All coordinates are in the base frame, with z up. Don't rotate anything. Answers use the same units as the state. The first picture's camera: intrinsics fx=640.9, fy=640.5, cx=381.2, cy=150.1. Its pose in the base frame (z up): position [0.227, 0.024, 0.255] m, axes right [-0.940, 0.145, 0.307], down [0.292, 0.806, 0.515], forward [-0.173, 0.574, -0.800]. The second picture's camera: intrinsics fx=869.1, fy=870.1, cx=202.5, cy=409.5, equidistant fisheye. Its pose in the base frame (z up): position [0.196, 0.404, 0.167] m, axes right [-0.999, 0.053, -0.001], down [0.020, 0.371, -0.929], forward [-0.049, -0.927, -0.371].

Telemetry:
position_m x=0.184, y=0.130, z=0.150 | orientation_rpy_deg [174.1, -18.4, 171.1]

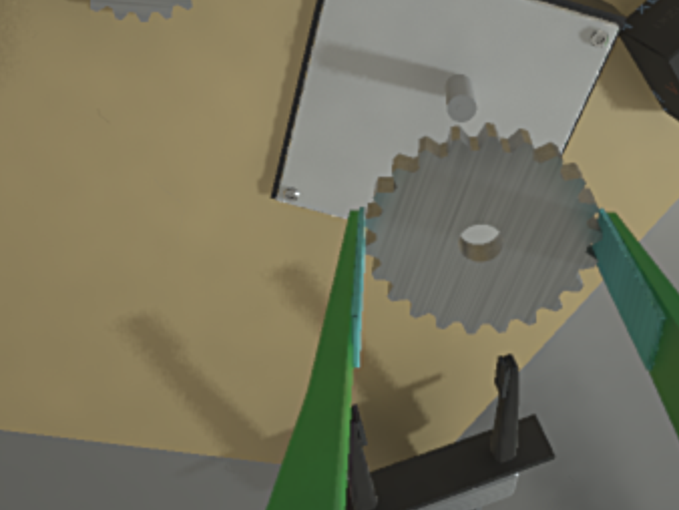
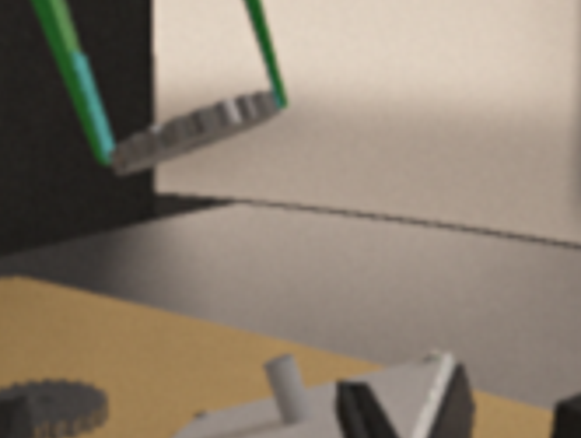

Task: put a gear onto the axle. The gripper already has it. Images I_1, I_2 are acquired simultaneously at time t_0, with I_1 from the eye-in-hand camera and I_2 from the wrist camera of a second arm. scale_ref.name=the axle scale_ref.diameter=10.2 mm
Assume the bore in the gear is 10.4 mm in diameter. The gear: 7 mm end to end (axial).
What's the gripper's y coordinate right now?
0.130 m

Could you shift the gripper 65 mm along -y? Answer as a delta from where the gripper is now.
x=0.000, y=-0.065, z=0.000
